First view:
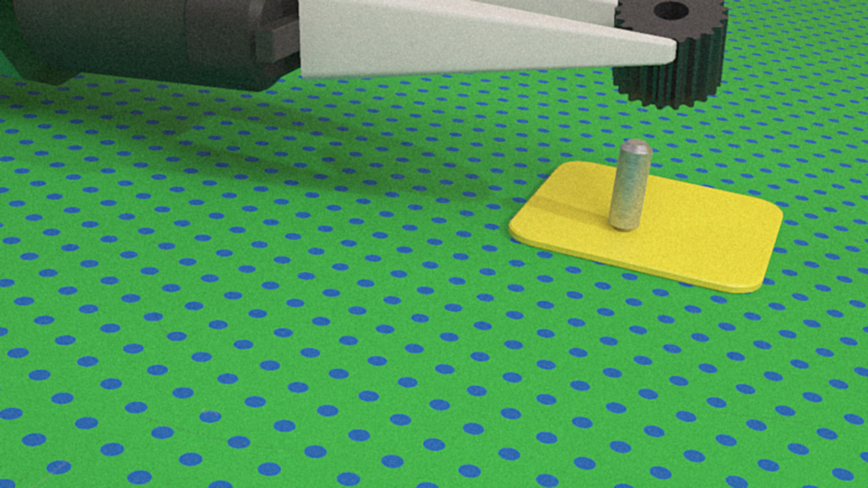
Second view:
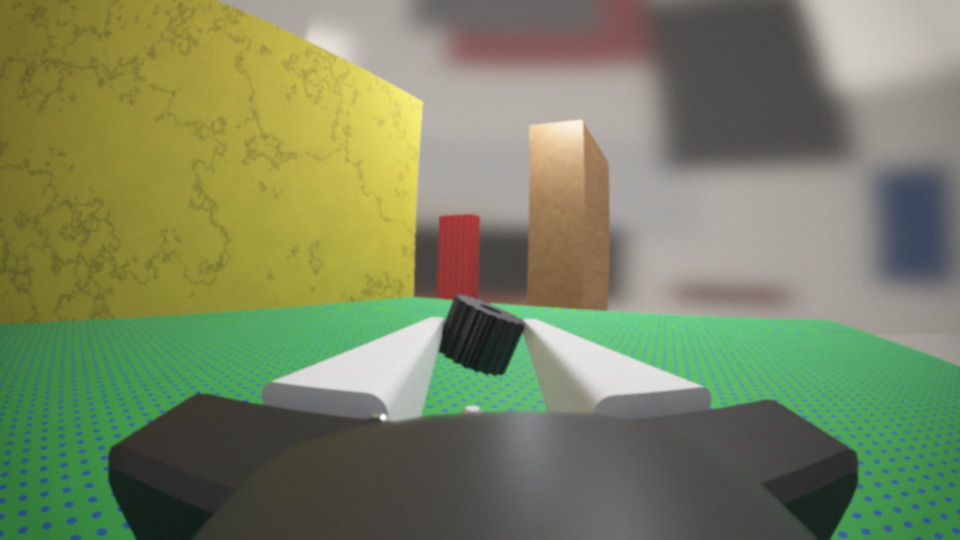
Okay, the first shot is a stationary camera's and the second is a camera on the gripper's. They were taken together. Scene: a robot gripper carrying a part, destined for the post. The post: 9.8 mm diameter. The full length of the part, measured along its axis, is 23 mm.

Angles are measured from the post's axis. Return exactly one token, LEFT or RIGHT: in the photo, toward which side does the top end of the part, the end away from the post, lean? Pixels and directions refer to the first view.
LEFT

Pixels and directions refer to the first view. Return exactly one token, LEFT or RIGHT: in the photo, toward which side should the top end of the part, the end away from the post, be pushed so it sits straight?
RIGHT

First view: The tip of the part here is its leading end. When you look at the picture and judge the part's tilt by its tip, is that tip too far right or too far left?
The tip is too far right.

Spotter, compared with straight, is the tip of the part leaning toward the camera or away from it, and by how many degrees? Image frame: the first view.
Away from the camera, 20°

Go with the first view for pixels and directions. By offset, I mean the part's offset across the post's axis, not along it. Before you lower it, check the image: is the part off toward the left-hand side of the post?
No

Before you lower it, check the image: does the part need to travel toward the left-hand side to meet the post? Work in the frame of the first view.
Yes

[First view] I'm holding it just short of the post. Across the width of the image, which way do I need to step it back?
To the left.
